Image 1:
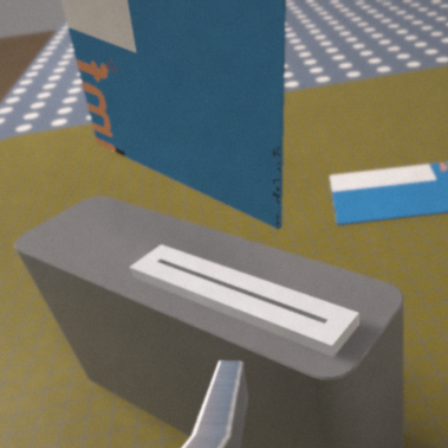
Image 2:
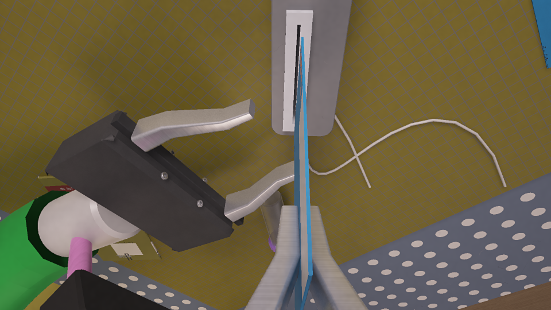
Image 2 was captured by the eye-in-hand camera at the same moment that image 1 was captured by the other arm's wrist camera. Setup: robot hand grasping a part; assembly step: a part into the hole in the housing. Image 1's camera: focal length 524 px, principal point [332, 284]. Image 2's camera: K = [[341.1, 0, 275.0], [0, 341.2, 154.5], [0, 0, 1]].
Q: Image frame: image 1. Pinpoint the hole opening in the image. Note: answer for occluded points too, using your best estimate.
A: [234, 288]
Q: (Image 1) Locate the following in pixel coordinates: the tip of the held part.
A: [182, 183]
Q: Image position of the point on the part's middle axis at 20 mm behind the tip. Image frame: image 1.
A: [171, 97]
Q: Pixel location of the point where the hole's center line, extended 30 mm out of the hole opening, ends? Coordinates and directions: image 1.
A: [206, 179]
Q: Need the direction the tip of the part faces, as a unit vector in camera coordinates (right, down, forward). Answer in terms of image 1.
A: [-0.08, 0.72, 0.69]
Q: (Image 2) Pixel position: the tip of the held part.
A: [298, 93]
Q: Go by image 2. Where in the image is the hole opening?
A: [296, 79]
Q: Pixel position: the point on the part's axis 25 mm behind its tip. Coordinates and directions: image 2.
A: [298, 137]
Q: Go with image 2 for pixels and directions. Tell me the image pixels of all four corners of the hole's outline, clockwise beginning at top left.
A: [297, 26], [300, 26], [294, 122], [292, 122]
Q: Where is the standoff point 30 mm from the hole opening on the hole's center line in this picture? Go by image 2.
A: [296, 113]
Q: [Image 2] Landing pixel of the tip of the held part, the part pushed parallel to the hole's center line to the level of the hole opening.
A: [297, 64]
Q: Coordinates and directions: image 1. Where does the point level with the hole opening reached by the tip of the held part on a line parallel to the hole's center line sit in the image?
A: [210, 278]
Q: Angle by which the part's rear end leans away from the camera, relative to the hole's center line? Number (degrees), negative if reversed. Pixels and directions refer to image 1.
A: -8
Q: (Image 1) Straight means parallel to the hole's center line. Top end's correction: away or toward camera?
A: away
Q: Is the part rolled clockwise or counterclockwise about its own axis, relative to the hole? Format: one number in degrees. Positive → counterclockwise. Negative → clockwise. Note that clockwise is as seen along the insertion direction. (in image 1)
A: 0
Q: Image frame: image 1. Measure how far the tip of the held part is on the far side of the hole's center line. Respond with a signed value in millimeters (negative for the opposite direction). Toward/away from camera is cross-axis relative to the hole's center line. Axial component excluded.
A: 6.6
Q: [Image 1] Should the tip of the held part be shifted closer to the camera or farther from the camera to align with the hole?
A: closer
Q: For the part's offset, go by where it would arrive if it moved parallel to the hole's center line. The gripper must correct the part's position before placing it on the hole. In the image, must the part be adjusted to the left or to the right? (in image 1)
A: To the right
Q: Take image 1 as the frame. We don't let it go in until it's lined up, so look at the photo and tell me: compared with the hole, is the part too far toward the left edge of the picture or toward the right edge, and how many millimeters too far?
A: Toward the left edge, 5.1 mm
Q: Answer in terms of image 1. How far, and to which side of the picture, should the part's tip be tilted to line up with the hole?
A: 7° to the right
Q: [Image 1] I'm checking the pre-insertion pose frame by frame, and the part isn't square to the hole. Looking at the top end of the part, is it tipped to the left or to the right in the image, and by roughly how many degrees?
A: To the right, about 7°
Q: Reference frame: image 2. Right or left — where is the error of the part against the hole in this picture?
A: Right
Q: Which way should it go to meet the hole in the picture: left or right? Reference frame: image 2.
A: Left
